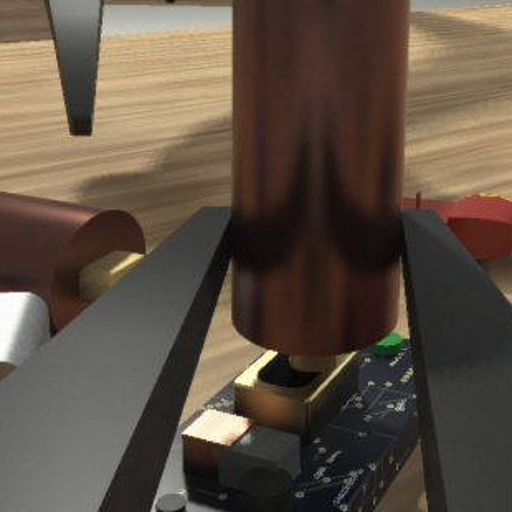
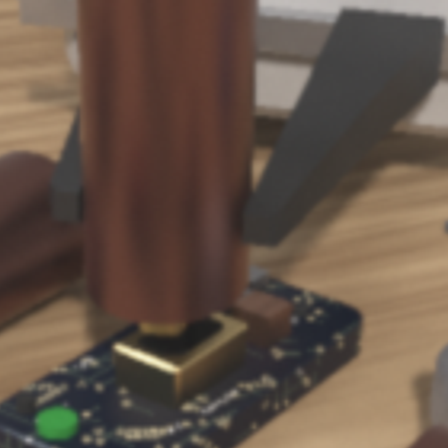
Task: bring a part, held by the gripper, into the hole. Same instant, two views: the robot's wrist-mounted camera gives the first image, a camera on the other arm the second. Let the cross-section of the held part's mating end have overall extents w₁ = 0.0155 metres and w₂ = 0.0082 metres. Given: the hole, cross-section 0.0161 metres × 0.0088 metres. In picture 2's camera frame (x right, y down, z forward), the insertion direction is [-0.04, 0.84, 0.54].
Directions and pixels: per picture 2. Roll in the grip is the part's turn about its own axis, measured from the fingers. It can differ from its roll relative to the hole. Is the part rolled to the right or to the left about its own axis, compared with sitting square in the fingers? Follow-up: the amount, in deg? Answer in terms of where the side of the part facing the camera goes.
0°
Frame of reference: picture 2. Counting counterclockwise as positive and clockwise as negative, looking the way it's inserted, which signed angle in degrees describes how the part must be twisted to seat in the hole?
-23°
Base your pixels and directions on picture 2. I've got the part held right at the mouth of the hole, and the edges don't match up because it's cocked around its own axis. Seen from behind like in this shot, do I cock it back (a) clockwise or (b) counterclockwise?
a
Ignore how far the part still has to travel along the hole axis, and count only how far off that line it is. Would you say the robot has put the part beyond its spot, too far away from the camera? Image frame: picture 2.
Yes
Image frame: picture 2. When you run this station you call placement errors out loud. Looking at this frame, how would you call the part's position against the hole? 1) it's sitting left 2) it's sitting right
1
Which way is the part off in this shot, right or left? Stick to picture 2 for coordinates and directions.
It's off to the left.
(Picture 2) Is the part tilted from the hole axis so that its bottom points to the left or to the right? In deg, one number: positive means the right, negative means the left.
1
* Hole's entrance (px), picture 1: [298, 363]
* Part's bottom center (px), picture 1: [314, 352]
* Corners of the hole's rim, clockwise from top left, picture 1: [254, 378], [296, 340], [339, 349], [300, 388]
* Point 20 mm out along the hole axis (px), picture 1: [299, 257]
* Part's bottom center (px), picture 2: [168, 314]
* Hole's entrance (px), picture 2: [181, 334]
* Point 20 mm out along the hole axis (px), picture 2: [183, 234]
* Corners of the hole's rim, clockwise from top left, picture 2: [135, 343], [188, 310], [226, 324], [174, 358]
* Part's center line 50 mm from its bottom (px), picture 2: [168, 48]
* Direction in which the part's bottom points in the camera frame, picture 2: [-0.02, 0.83, 0.55]
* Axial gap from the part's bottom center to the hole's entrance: 2.9 mm
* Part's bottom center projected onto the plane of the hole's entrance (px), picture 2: [168, 328]
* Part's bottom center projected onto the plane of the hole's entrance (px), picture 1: [314, 366]
